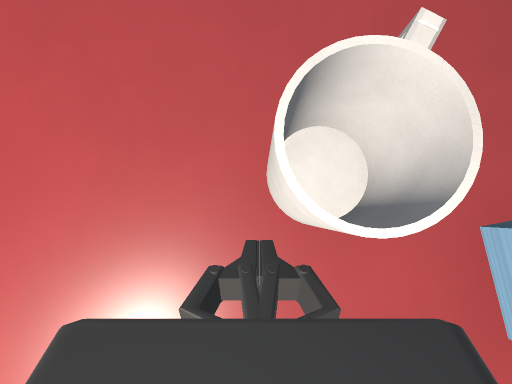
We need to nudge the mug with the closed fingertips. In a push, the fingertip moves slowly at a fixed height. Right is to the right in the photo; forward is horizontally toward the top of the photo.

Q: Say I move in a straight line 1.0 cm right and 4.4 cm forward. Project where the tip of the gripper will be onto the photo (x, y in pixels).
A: (276, 174)

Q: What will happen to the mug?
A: It slides, and turns clockwise by about 10° (seen from above).

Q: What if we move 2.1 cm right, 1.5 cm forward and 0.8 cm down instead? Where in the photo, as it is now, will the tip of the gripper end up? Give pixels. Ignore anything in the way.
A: (293, 224)

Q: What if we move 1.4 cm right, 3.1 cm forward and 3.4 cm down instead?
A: (279, 199)

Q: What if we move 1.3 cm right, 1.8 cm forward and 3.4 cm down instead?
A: (278, 218)

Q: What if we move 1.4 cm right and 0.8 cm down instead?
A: (282, 249)

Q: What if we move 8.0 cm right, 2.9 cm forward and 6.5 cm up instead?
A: (495, 191)

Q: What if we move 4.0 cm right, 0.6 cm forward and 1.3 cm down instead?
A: (323, 238)

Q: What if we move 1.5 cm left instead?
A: (233, 251)

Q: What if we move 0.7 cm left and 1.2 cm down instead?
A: (247, 248)
